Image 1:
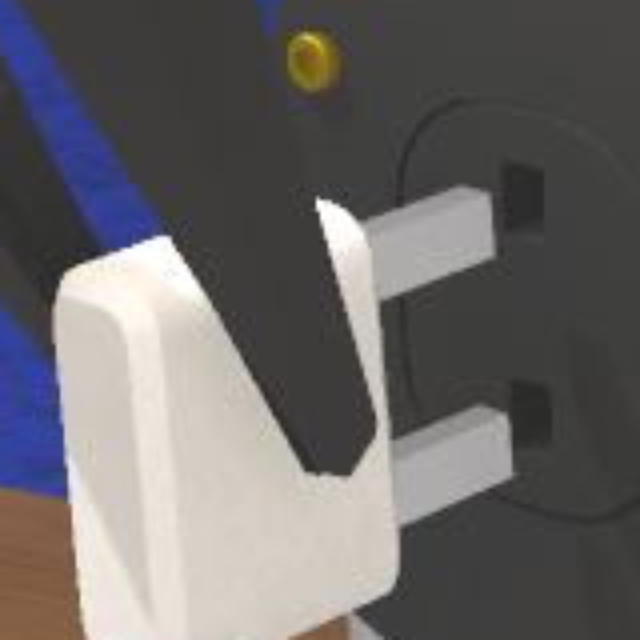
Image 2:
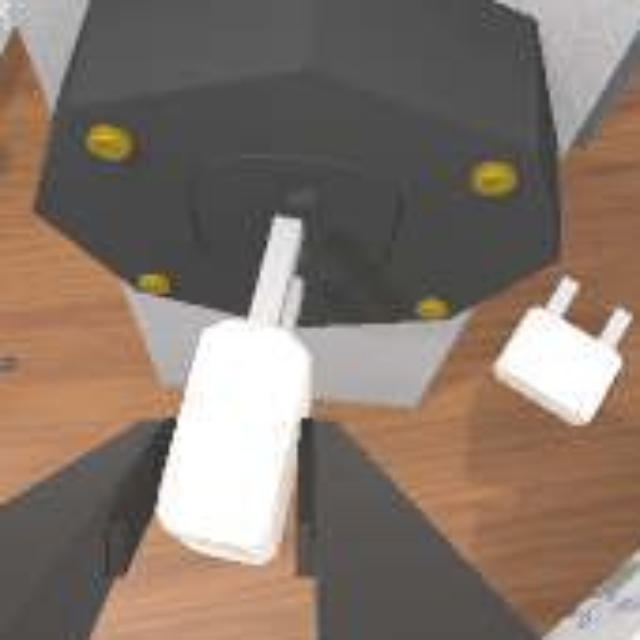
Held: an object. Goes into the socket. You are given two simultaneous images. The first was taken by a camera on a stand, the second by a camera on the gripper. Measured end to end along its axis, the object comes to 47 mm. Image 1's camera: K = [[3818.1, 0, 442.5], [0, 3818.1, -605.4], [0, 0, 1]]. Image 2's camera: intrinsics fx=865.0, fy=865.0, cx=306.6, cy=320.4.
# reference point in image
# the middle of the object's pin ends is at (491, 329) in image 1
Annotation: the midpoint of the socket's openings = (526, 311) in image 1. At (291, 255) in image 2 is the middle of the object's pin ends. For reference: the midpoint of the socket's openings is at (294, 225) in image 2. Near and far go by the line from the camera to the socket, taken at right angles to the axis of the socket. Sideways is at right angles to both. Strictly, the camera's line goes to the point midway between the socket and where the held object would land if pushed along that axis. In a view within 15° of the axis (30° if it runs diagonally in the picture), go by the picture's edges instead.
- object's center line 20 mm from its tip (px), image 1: (333, 393)
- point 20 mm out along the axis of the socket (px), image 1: (392, 374)
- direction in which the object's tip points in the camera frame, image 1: [0.74, -0.13, 0.66]
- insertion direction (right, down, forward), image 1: [0.64, -0.11, 0.76]
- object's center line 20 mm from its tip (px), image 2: (262, 372)
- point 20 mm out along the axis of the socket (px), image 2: (283, 340)
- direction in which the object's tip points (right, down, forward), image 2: [0.22, -0.92, 0.33]
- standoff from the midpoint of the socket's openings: 5 mm
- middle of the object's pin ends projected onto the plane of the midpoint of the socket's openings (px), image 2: (294, 225)
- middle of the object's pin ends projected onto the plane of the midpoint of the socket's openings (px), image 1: (526, 313)

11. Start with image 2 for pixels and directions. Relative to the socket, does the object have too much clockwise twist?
No.

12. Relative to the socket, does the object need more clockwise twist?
Yes.

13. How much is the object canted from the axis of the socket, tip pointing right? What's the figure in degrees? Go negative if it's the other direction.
8

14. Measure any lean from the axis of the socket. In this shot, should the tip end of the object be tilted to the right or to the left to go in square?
It should be tilted to the left.

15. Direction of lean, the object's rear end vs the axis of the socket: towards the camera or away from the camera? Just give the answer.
away

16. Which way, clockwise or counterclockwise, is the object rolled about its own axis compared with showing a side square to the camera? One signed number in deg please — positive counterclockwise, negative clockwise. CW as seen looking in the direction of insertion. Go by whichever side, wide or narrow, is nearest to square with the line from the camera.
7

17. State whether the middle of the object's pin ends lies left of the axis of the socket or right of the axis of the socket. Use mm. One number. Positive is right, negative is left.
0

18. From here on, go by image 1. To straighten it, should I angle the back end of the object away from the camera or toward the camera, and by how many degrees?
Toward the camera, 8 degrees

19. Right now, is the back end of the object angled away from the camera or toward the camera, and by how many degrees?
Away from the camera, 8 degrees
